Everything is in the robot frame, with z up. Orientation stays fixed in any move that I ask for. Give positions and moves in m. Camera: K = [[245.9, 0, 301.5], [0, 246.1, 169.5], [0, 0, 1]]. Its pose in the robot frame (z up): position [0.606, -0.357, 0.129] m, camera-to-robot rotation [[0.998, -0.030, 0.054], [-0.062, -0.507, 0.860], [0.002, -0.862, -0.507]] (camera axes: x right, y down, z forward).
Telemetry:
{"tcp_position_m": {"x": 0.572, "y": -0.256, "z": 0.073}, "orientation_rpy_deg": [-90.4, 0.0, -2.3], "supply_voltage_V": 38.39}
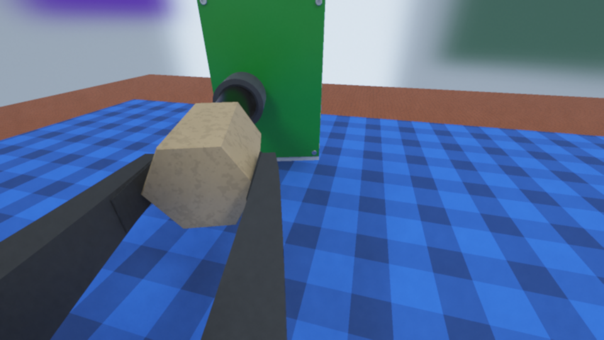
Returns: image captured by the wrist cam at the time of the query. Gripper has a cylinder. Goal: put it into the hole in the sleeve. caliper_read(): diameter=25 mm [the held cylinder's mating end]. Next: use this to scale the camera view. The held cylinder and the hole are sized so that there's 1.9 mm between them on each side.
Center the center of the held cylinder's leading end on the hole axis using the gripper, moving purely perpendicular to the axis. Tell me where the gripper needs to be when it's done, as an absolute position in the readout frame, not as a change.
{"x": 0.573, "y": -0.256, "z": 0.070}

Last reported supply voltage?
38.39 V
